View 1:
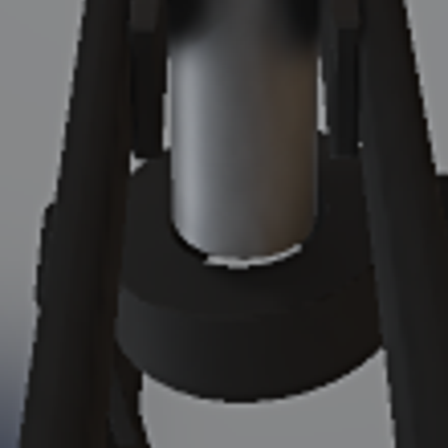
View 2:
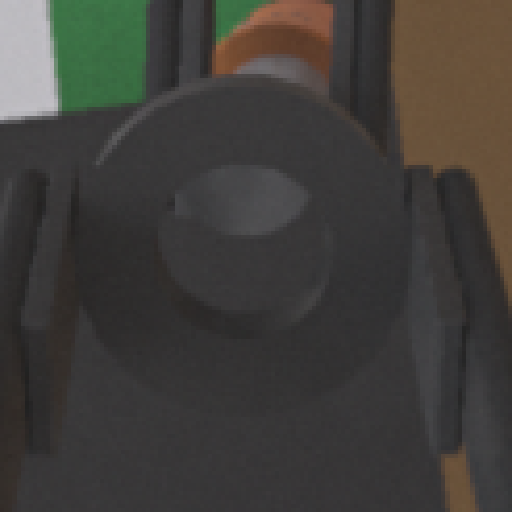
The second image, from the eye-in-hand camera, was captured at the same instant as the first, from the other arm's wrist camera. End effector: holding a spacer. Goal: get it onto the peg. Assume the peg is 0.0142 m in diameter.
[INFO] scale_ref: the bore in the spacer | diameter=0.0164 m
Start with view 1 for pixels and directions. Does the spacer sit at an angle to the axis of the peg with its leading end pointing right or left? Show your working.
Leading end at x=247, y=212
10 mm back along its center line: x=258, y=291
If it were straight, that would be at x=248, y=291
The difference has a component of 10.0 px right
At about 9.56 px/mm, that's 10.0 / 9.56 = 1.0 mm
Its back end leans asin(1.0 / 10) = 6° that way, so its leading end points left
=> left

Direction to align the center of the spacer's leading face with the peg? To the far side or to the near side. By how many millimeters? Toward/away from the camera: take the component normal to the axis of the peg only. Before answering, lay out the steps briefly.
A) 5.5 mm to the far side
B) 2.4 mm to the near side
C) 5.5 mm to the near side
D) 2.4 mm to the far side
Leading end at x=247, y=212, peg at x=244, y=212
Gap along the axis ≈ 4.4 mm
Pushed straight on, it lands at x=247, y=177
Its miss has a component of 34.8 px to the far side
Scale that way ≈ 6.29 px/mm
Offset = 34.8 / 6.29 = 5.5 mm
=> C

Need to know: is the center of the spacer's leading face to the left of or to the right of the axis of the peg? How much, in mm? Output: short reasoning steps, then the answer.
Leading end at x=247, y=212, peg at x=244, y=212
Gap along the axis ≈ 4.4 mm
Pushed straight on, it lands at x=247, y=177
Its miss has a component of 3.0 px right
Scale that way ≈ 9.99 px/mm
Offset = 3.0 / 9.99 = 0.3 mm
=> 0.3 mm right

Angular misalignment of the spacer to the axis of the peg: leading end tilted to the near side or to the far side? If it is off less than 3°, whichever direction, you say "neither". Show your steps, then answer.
Leading end at x=247, y=212
10 mm back along its center line: x=258, y=291
If it were straight, that would be at x=248, y=291
The difference has a component of 0.3 px to the near side
At about 6.51 px/mm, that's 0.3 / 6.51 = 0.0 mm
Its back end leans asin(0.0 / 10) = 0° that way
=> neither
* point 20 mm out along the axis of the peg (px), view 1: x=245, y=371
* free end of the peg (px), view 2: x=245, y=166
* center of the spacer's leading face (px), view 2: x=242, y=230
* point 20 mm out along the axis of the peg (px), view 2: x=223, y=204
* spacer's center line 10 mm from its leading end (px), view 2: x=242, y=252
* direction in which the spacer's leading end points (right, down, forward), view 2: [-0.01, -0.09, 1.00]
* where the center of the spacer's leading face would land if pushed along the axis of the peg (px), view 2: x=246, y=221
